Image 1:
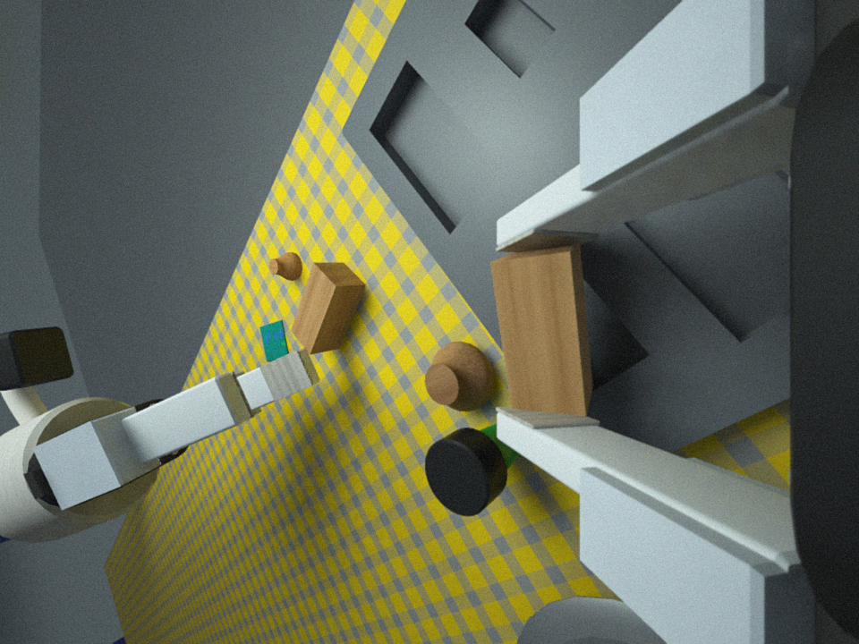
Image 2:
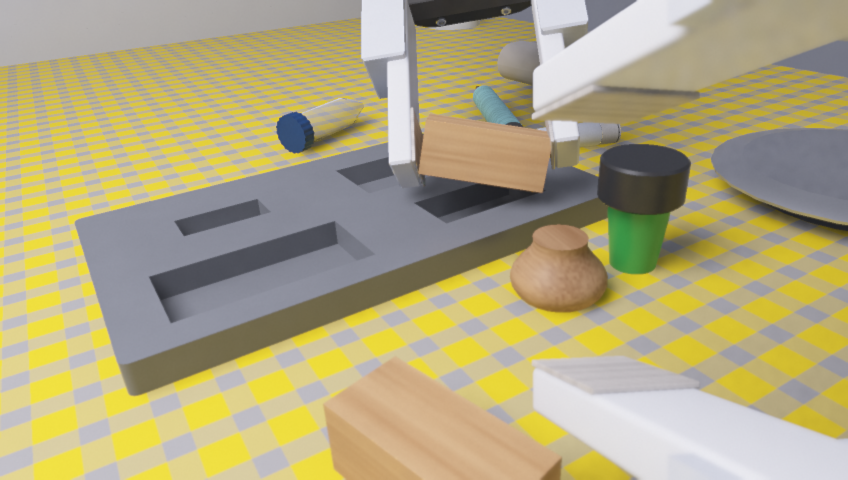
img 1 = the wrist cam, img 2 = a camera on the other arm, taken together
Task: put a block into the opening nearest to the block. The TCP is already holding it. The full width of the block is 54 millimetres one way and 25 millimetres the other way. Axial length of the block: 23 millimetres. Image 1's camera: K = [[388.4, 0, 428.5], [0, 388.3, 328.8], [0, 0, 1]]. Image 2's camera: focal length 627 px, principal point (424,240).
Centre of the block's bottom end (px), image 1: (551,320)
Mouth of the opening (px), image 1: (569,317)
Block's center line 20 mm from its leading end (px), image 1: (540,336)
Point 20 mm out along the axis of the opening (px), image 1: (550,323)
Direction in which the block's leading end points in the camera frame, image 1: [0.45, -0.29, 0.84]
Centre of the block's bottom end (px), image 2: (479,177)
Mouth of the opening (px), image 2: (480,196)
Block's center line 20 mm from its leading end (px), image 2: (487,133)
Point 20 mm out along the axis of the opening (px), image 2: (479,155)
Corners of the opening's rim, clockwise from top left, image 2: (413,202), (509,173), (545,190), (446,223)
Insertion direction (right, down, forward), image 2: [0.05, 0.88, 0.47]
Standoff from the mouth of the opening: 10.9 mm
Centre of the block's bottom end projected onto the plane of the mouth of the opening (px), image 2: (480,199)
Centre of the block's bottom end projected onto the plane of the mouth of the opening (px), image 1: (561,317)

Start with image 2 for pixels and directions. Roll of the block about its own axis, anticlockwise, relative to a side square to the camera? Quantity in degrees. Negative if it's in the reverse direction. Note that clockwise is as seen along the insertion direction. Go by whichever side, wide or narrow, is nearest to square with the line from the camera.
2.6

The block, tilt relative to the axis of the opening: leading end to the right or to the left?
Left

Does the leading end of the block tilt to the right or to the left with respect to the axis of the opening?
Left

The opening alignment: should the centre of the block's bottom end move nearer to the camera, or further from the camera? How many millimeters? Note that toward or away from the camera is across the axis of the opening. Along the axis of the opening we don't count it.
Further, 3.2 mm

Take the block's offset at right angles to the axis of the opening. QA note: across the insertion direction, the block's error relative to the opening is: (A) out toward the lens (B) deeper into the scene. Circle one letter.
A

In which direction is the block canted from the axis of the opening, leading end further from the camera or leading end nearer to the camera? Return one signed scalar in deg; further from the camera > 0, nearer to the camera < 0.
-10.7

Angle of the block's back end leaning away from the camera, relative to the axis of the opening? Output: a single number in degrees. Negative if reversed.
10.7

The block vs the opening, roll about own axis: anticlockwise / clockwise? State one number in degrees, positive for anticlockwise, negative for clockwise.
-36.9

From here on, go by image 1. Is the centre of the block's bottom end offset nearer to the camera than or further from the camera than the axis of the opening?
Further

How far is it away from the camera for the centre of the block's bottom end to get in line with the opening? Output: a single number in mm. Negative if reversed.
-3.0
